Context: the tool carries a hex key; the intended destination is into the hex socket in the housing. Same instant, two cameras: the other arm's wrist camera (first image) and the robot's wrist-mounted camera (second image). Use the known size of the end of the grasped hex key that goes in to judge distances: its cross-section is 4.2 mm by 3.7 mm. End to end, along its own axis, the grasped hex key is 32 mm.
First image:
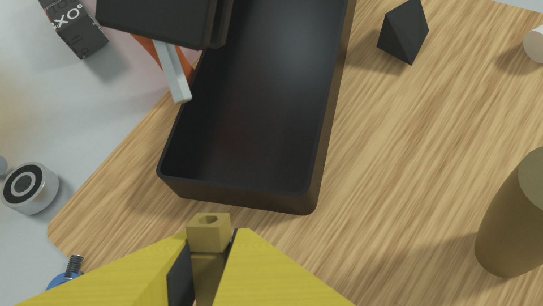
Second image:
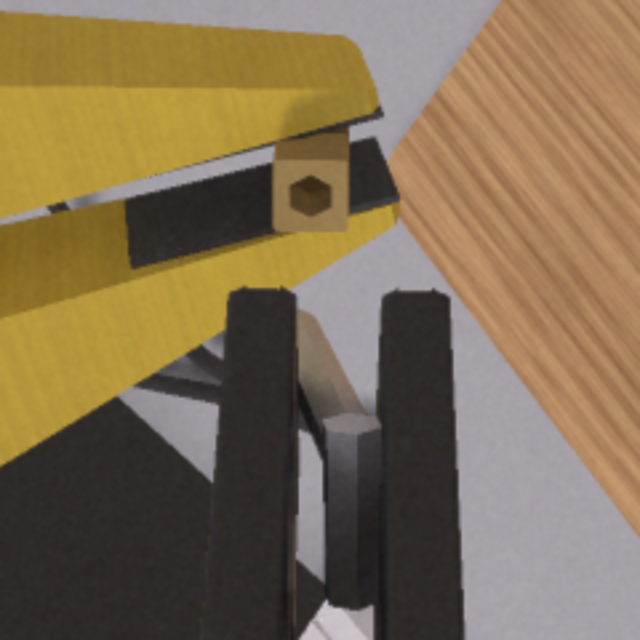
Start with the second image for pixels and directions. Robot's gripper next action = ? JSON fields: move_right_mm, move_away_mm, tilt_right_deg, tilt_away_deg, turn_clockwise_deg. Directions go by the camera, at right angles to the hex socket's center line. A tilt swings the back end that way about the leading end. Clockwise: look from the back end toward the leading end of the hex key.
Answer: {"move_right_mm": 0.9, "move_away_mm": 1.8, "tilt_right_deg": -9, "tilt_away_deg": 18, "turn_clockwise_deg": 0}
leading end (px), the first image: [183, 101]
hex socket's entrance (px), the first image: [208, 219]
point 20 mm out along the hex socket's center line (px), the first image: [197, 133]
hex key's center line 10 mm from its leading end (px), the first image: [167, 56]
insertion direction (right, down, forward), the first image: [0.07, 0.96, 0.26]
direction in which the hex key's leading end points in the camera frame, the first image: [0.32, 0.95, 0.03]
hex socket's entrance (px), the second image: [310, 196]
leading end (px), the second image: [293, 328]
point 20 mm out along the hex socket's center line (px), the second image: [305, 302]
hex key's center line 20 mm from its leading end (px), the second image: [328, 403]
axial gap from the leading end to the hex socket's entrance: 27 mm
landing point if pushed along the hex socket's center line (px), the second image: [302, 179]
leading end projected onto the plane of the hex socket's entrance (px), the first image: [199, 220]
